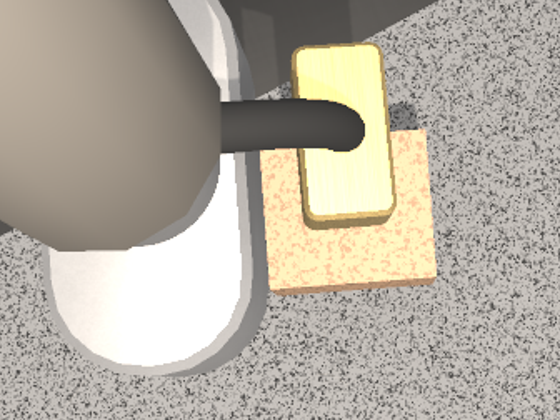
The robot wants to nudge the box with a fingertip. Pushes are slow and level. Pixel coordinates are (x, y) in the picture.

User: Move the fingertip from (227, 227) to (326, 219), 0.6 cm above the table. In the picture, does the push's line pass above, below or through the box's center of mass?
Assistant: Through it

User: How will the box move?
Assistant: It slides along with almost no turn.
